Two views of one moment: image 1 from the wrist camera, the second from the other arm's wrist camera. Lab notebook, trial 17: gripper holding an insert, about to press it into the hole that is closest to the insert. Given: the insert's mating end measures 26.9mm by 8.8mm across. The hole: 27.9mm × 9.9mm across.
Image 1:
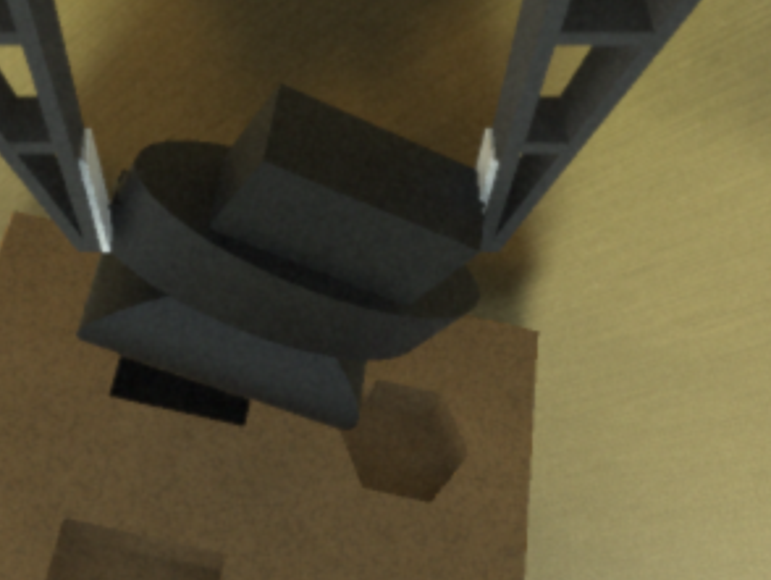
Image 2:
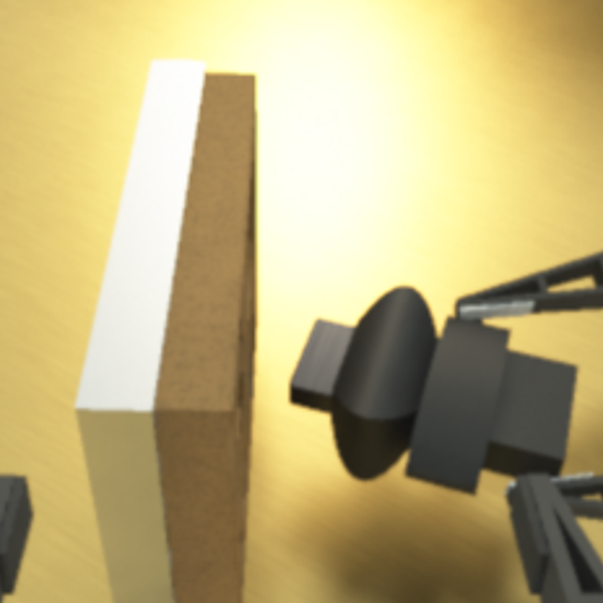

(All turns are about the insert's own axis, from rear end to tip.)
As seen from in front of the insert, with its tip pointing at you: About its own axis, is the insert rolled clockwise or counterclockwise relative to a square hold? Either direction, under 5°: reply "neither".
counterclockwise

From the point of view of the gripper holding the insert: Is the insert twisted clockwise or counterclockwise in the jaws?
clockwise

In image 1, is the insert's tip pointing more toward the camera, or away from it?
away

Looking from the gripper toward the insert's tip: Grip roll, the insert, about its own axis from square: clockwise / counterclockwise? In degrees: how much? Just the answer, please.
clockwise, 10°

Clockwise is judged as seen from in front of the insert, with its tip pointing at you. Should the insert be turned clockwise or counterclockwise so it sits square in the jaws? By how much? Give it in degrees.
clockwise, 10°
